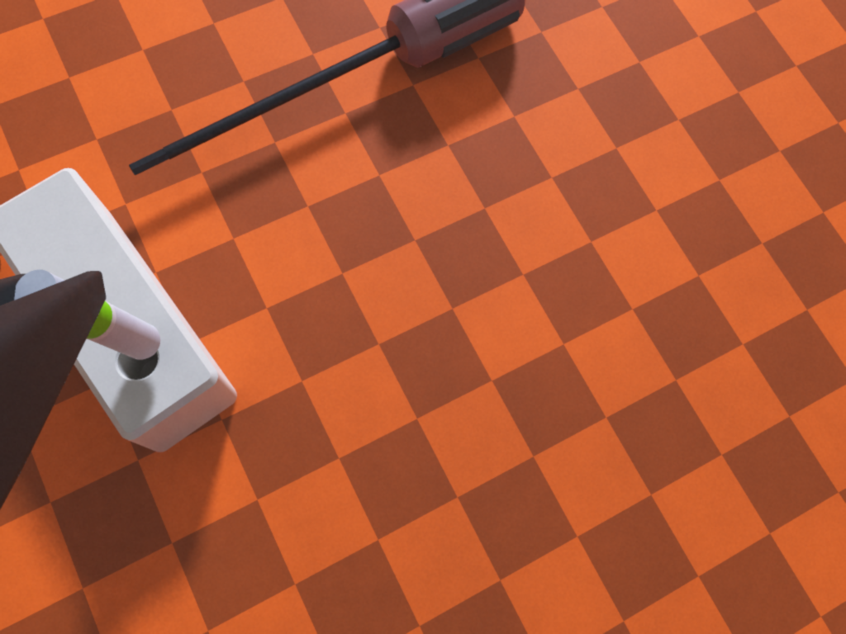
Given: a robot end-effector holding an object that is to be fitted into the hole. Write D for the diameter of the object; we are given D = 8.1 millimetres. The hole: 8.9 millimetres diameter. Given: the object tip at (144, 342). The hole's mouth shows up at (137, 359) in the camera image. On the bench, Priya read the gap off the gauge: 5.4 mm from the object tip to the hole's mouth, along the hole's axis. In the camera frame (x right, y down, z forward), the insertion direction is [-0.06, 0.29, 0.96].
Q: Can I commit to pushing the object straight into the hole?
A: No. Swing the object's back end 12° to the right, pivoting on its leading end. Shift the object 3.0 mm to the left and 2.6 mm toward the bottom of the picture. Then slide it straight in.
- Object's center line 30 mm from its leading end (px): (60, 303)
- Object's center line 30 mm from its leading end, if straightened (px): (94, 300)
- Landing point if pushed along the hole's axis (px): (152, 348)
